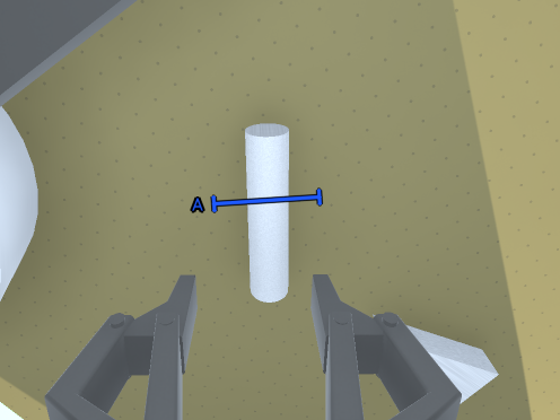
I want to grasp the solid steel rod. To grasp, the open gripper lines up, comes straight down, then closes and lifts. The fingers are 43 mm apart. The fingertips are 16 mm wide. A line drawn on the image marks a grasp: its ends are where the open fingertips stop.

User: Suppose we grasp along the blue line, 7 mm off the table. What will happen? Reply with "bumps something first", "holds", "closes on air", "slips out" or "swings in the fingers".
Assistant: holds
